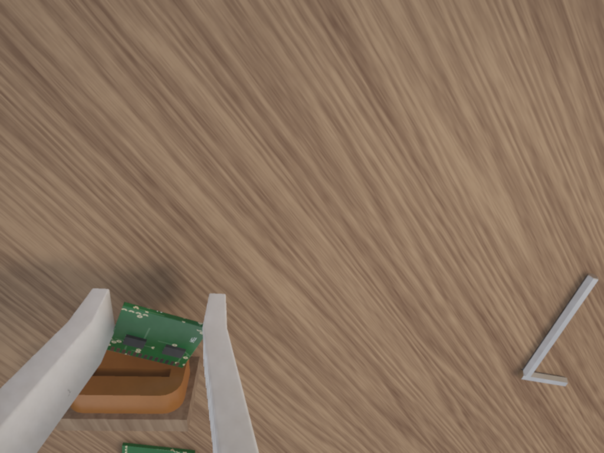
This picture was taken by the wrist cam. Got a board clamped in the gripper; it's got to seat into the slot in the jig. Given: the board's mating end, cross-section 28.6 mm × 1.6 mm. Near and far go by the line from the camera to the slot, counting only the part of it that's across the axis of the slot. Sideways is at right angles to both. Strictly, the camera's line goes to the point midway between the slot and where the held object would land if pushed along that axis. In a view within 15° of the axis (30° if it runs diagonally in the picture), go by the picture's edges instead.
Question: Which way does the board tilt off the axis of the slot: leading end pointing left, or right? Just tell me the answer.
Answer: left
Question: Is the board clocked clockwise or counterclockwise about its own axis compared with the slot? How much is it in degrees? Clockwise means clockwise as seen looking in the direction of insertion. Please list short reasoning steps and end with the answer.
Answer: Across its leading end, its midline runs from [106, 347] to [182, 366]
Matched to the slot, that would run from [106, 347] to [182, 366]
So it's rolled about 0°
So: 0 deg
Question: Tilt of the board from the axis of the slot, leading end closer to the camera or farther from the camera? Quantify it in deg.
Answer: farther, 26 deg
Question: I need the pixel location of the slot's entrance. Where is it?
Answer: [128, 372]
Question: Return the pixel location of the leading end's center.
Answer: [145, 357]
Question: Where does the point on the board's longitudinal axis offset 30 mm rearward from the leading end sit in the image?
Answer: [164, 321]
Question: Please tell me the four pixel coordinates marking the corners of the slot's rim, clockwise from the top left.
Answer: [89, 367], [171, 368], [169, 376], [85, 375]
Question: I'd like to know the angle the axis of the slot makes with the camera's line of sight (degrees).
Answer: 44 deg
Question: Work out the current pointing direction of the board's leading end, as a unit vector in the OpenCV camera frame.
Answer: [-0.43, 0.58, 0.69]
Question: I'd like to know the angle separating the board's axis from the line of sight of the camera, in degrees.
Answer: 25 deg
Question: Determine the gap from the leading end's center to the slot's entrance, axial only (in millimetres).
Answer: 6.9 mm
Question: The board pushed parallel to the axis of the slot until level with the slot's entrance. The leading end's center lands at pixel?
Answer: [147, 370]
